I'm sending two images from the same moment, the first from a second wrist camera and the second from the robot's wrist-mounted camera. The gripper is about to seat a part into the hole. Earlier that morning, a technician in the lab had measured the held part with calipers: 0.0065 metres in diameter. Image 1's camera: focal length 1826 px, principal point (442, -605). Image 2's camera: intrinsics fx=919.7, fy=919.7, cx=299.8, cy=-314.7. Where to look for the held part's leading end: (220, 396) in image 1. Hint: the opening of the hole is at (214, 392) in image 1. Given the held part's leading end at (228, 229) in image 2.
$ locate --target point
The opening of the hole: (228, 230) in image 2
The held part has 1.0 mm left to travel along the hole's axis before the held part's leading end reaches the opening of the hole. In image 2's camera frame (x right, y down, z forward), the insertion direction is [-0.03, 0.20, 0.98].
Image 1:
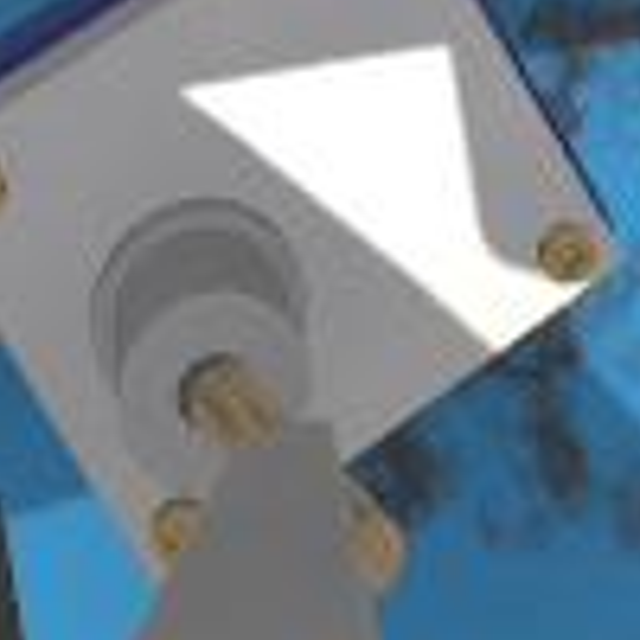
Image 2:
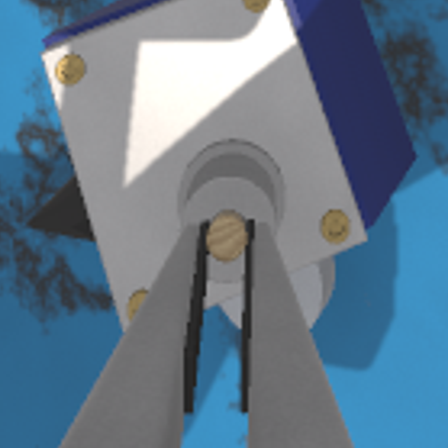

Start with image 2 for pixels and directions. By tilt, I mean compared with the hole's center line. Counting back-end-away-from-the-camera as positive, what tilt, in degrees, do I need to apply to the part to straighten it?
16 degrees
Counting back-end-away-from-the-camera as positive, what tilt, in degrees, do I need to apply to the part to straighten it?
16 degrees
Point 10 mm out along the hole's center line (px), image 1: (225, 444)
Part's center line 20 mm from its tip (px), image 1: (306, 490)
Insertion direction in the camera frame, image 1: [-0.22, 0.05, 0.98]
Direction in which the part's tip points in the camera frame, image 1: [-0.48, 0.07, 0.87]
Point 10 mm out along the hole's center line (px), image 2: (225, 250)
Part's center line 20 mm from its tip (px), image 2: (227, 234)
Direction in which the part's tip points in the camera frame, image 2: [-0.06, 0.47, 0.88]
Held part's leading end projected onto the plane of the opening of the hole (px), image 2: (228, 227)
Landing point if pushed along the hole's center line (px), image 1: (219, 391)
